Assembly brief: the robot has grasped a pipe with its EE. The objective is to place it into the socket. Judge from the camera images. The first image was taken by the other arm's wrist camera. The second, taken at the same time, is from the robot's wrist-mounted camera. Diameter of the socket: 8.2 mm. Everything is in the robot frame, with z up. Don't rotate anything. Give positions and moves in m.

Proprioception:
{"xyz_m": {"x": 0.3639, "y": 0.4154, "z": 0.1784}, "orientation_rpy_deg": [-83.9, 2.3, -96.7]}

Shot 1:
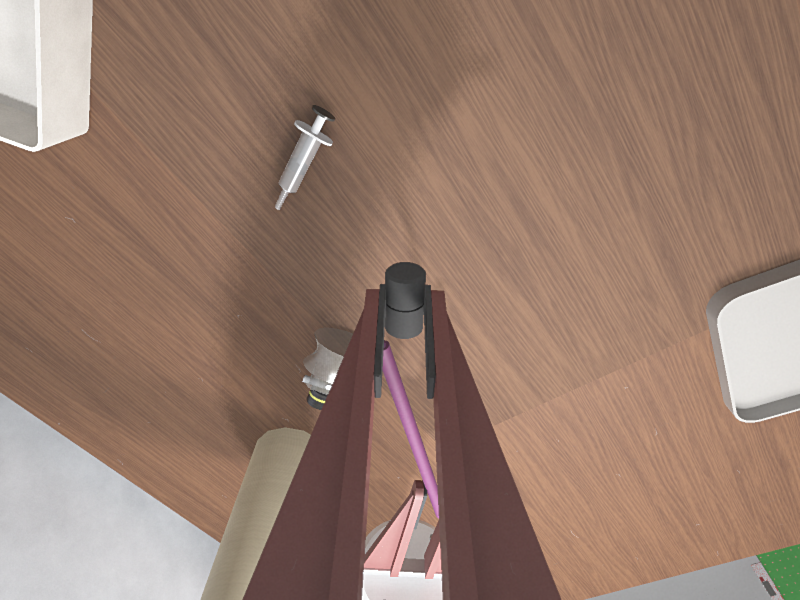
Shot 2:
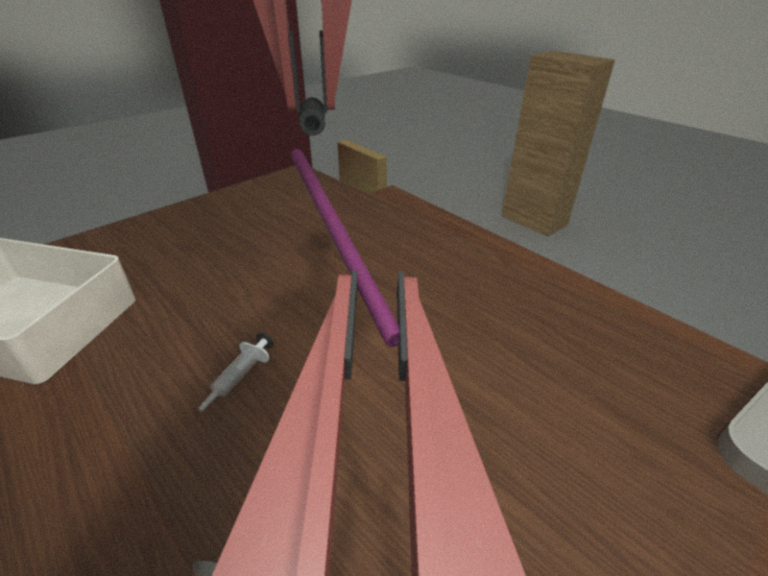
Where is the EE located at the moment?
{"x": 0.3639, "y": 0.4154, "z": 0.1784}
